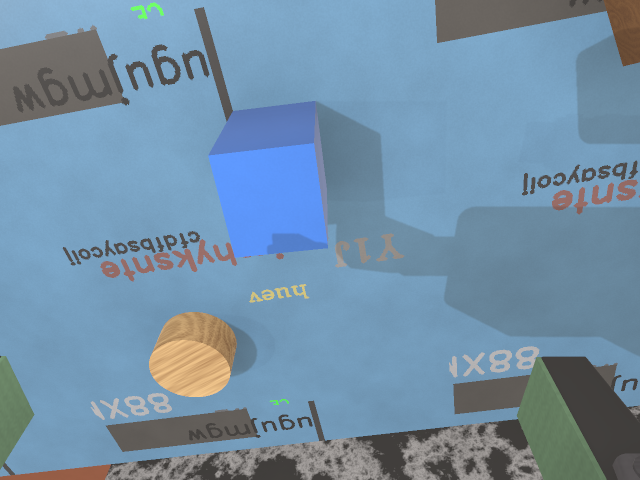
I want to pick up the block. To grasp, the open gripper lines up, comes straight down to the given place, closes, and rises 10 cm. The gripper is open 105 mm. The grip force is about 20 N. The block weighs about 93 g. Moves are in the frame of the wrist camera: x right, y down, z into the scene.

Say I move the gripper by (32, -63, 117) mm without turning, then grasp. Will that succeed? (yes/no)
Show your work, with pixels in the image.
Open fingertips: (254, 168) and (484, 168)
Their height above the table: 21 mm
Way in: a finger hits the block at (241, 183).
Answer: no
